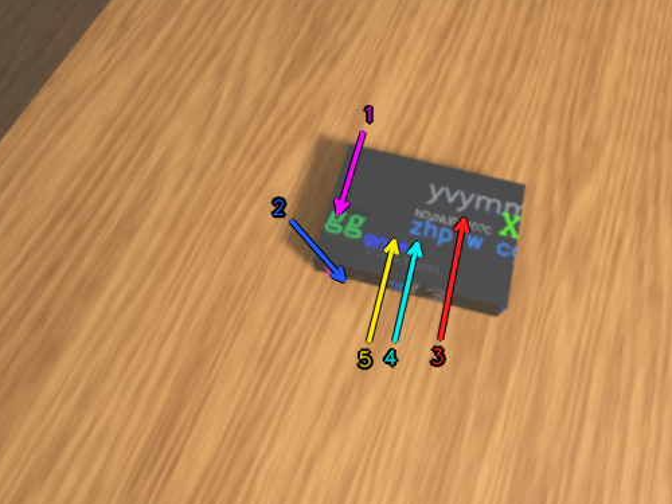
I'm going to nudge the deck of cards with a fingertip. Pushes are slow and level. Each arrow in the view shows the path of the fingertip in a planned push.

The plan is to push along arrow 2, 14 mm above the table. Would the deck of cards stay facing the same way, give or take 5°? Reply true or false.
false
